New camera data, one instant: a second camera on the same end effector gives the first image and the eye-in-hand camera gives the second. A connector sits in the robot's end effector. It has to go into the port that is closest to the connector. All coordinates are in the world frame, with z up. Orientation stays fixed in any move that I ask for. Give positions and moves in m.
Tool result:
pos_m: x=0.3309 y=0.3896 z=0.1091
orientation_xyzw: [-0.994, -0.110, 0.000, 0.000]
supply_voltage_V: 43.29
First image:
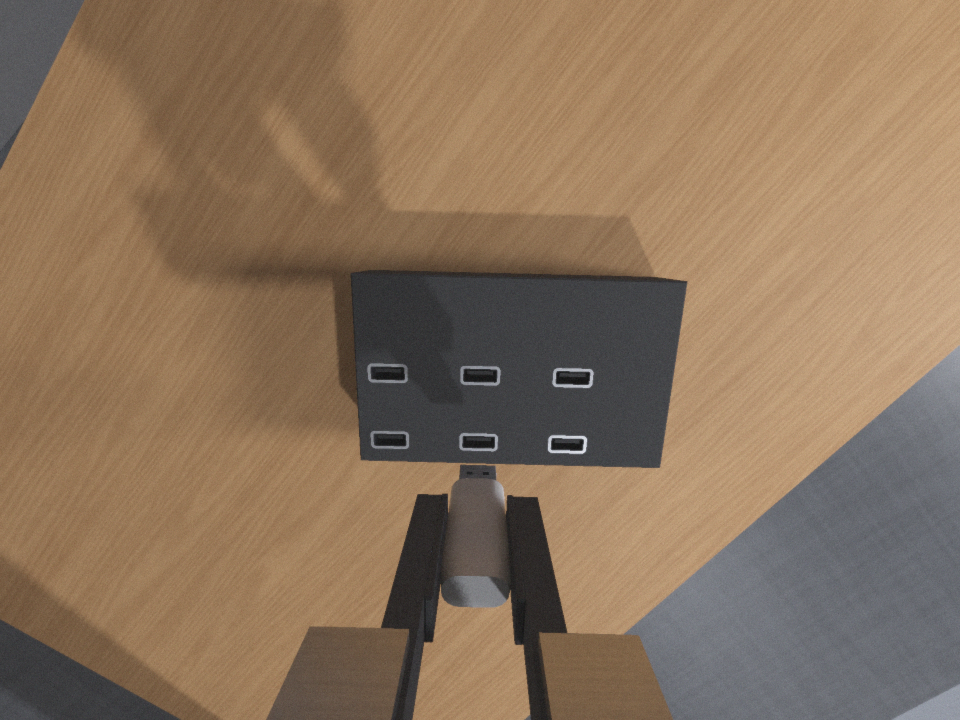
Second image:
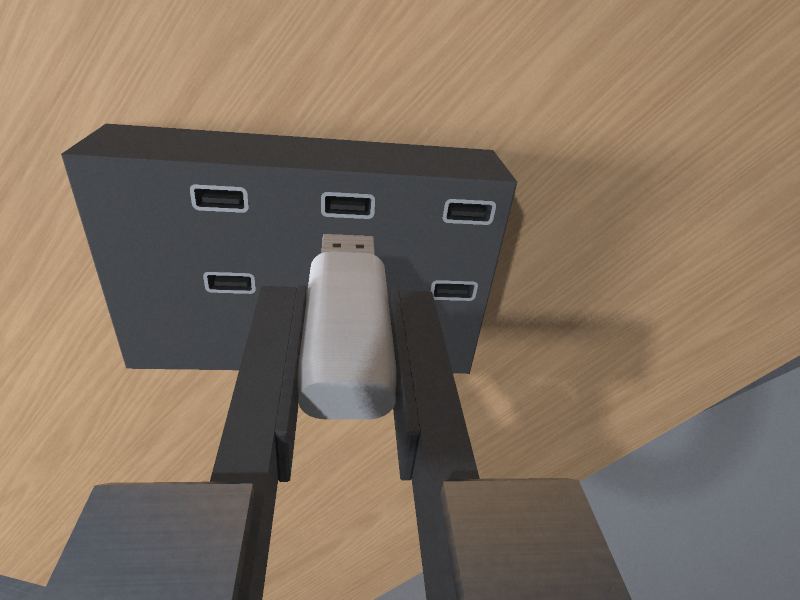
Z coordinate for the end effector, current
0.1091
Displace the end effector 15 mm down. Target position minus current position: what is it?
x=0.0000 y=0.0000 z=-0.0150
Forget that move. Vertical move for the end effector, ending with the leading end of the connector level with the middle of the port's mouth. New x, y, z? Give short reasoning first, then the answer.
Now at x=0.3309 y=0.3896 z=0.1091
Move by x=0.0000 y=0.0000 z=-0.0217
x: 0.3309 + 0.0000 = 0.3309
y: 0.3896 + 0.0000 = 0.3896
z: 0.1091 - 0.0217 = 0.0874
Final answer: x=0.3309 y=0.3896 z=0.0874
